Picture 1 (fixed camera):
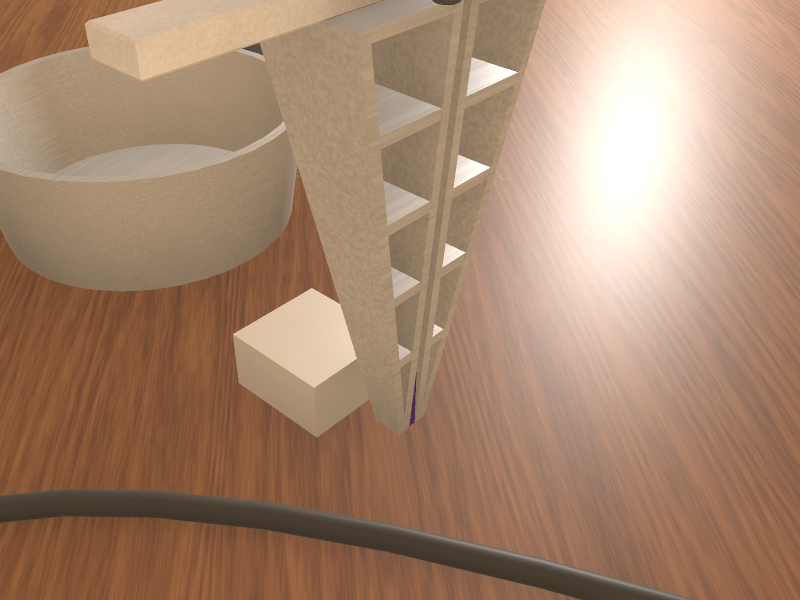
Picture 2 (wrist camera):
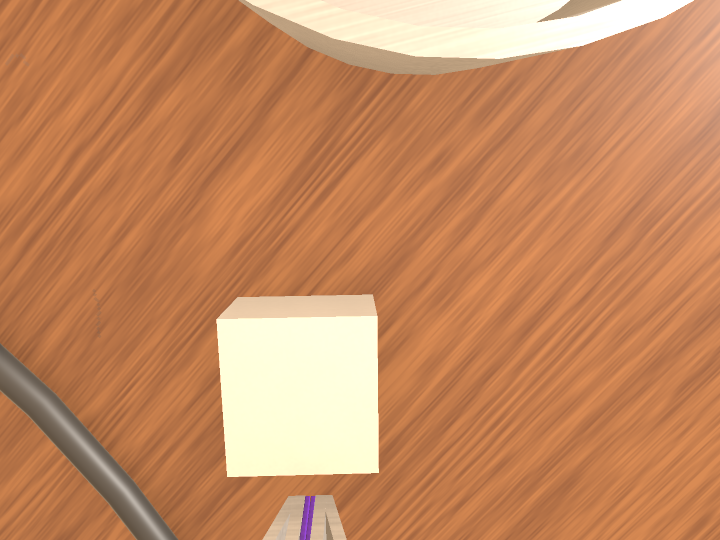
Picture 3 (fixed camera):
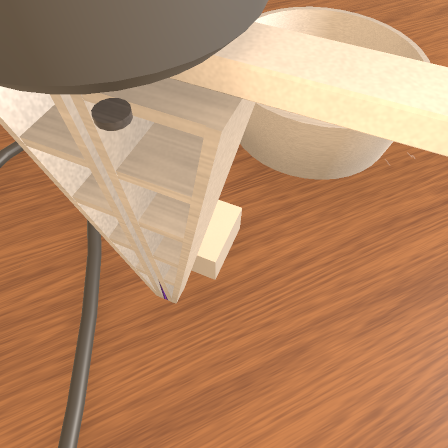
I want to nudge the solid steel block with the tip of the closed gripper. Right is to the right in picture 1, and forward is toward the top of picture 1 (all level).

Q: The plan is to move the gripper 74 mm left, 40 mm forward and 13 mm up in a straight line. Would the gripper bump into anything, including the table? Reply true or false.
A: true
